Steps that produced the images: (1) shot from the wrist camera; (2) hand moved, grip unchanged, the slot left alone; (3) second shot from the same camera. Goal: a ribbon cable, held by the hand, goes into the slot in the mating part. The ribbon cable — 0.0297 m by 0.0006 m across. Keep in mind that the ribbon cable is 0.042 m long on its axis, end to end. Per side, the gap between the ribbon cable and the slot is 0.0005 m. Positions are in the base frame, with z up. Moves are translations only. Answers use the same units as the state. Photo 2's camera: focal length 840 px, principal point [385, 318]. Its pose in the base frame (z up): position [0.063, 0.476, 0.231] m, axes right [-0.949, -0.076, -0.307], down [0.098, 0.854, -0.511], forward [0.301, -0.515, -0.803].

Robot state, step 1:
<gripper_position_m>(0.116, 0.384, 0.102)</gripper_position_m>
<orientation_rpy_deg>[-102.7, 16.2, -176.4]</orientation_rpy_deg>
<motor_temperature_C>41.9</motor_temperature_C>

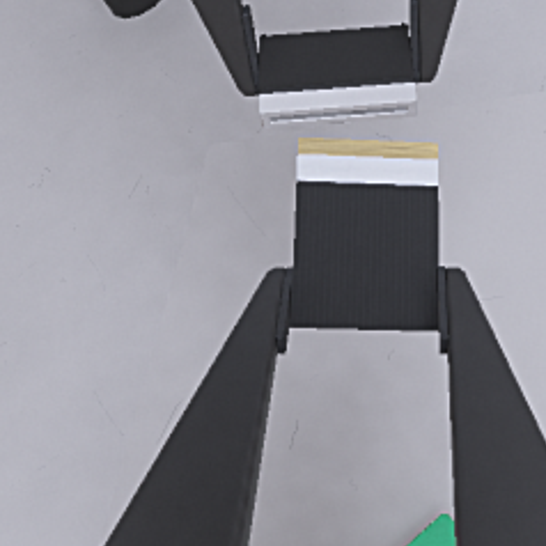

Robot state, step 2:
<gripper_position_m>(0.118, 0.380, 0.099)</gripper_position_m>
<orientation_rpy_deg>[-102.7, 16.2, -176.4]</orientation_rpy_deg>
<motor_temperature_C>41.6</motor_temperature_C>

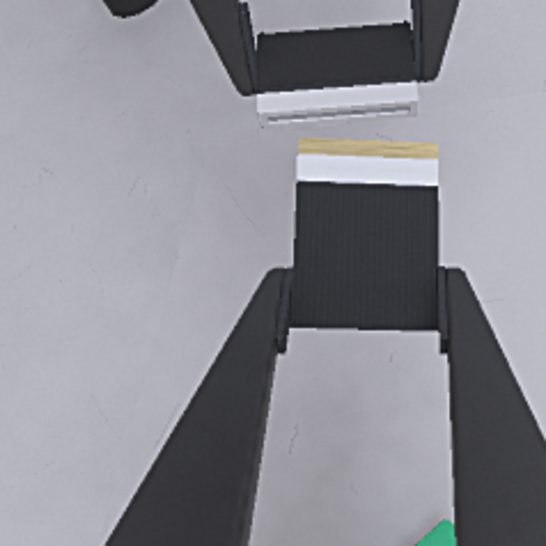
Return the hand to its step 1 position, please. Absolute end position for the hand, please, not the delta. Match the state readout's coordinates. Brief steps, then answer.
Now at (0.118, 0.380, 0.099)
Move by (-0.002, 0.004, 0.003)
x: 0.118 - 0.002 = 0.116
y: 0.380 + 0.004 = 0.384
z: 0.099 + 0.003 = 0.102
Final answer: (0.116, 0.384, 0.102)
